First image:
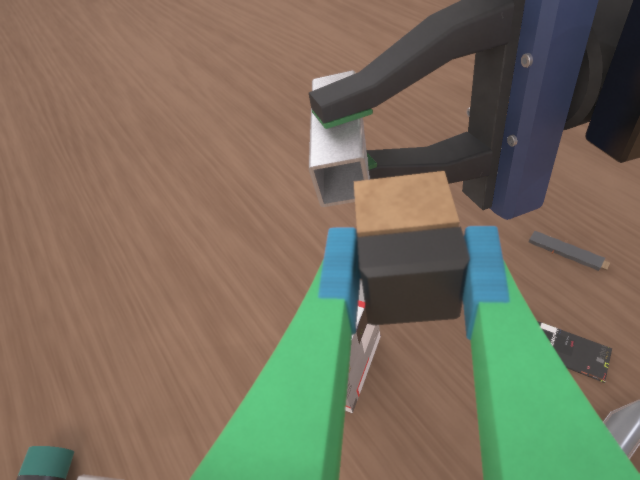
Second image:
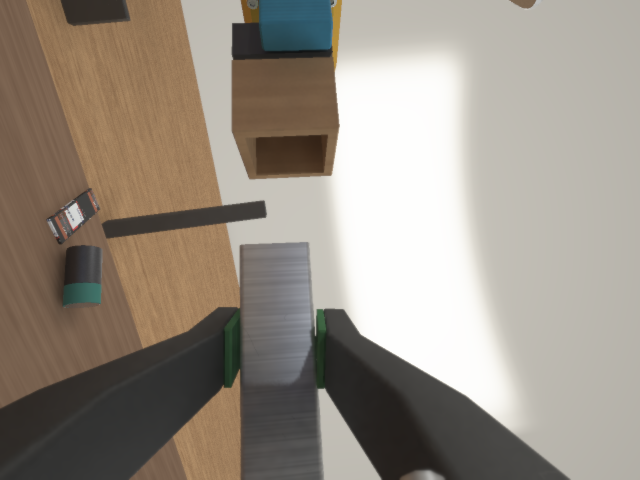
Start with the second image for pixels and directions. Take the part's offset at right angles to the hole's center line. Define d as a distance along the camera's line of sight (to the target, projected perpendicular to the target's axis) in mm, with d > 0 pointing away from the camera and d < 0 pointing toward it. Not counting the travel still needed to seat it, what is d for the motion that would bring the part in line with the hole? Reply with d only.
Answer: -18.9
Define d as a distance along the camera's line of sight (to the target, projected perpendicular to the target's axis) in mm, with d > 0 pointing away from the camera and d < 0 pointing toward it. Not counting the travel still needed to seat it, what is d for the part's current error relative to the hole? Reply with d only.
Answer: 18.9
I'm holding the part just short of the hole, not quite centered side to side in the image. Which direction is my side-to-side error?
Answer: Leftward.
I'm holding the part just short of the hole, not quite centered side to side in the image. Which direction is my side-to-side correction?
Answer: Rightward.
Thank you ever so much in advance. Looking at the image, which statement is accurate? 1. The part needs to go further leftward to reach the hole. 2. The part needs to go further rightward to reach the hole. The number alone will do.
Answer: 2
